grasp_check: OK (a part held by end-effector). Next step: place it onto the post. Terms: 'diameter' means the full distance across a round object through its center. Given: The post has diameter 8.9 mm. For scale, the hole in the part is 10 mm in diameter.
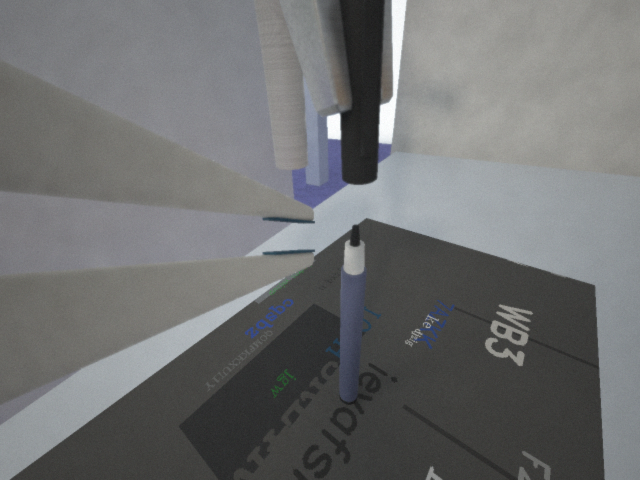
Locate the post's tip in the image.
(355, 226)

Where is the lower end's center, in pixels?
(359, 178)

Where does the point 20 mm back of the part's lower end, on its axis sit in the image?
(359, 117)

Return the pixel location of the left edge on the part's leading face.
(341, 178)

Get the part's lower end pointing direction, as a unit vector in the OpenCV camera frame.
[0.09, 0.82, 0.56]

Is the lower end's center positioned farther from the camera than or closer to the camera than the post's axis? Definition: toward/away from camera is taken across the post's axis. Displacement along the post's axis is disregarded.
closer

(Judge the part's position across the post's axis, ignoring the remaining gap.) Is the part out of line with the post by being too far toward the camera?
Yes

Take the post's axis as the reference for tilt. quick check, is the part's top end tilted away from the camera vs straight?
no

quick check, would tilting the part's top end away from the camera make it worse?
no

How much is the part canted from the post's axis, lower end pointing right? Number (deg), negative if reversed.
+2

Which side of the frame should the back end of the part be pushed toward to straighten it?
Right

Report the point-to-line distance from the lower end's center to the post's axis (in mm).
1.9
